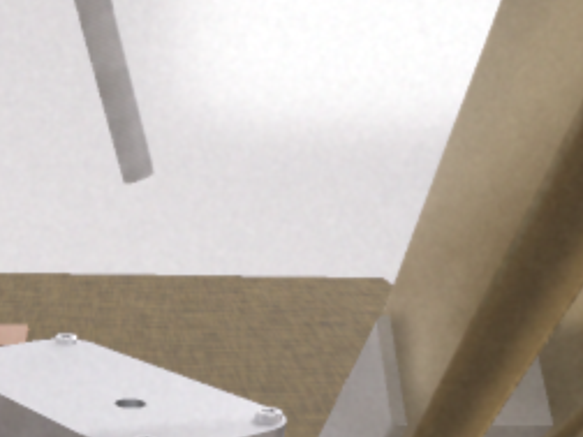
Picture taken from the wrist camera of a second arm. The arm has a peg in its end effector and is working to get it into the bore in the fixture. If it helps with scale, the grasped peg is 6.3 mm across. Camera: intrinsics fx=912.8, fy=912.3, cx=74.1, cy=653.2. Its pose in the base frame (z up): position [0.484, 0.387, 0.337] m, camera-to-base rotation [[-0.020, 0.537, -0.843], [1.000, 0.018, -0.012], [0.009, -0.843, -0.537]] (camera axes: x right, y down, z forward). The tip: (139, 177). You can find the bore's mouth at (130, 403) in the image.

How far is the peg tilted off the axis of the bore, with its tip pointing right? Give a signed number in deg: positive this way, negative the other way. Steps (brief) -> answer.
Tip at (139, 177)
20 mm back along its center line: (108, 59)
If it were straight, that would be at (144, 52)
The difference has a component of 35.4 px left
At about 5.57 px/mm, that's 35.4 / 5.57 = 6.4 mm
Its back end leans asin(6.4 / 20) = 19° that way, so its tip points right
Answer: 19
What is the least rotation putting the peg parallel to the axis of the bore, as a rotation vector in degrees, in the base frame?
[-19, -7, 0]
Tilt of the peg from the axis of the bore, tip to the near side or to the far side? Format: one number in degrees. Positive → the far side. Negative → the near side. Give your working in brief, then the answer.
If it were straight, the peg would be seen about 85° from end-on
It's seen about 78° from end-on
Its back end leans 85 - 78 = 7° to the near side, so its tip points to the far side
Answer: 7
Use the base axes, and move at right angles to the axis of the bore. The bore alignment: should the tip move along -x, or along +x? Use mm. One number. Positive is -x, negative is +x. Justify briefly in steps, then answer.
Move right ≈ 0.2 mm, along [0.04, 1.00, 0.00]
Move to the far side ≈ -0.6 mm, along [-1.00, 0.04, 0.00]
x: 0.2 × 0.04 + -0.6 × -1.0 = 0.6 mm
Answer: -0.6
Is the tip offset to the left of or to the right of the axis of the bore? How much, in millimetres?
0.2 mm left
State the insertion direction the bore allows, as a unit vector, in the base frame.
[0.00, 0.00, -1.00]
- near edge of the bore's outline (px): (130, 408)
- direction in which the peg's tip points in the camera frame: [0.32, 0.74, 0.60]
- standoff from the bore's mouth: 43.7 mm
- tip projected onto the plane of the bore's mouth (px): (129, 402)
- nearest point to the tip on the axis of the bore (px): (140, 177)
